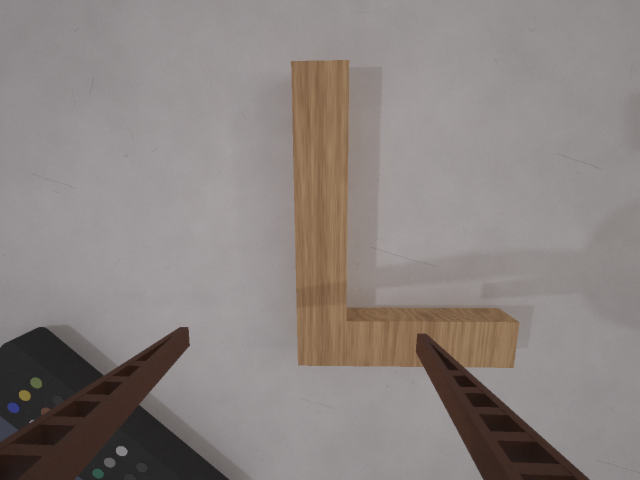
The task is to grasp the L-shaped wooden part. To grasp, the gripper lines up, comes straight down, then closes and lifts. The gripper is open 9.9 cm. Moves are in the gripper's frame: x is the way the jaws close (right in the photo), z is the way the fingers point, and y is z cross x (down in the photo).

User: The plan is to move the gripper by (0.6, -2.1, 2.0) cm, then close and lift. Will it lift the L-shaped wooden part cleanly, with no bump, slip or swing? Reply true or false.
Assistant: false

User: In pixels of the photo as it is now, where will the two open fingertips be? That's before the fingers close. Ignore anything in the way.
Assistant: (218, 276) and (419, 281)

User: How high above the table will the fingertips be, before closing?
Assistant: 2.9 cm

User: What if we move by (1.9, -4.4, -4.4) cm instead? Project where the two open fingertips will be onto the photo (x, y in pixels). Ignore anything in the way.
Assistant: (169, 268) and (562, 277)

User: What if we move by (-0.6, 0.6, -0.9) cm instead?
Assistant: (163, 361) and (406, 368)

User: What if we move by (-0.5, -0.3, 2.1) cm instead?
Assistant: (198, 309) and (393, 314)

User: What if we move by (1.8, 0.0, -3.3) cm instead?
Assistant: (194, 390) and (507, 400)

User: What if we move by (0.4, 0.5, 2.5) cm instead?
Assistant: (219, 320) and (408, 325)

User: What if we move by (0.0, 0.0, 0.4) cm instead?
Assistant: (193, 331) and (413, 337)

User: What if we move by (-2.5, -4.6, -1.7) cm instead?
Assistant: (87, 237) and (370, 243)
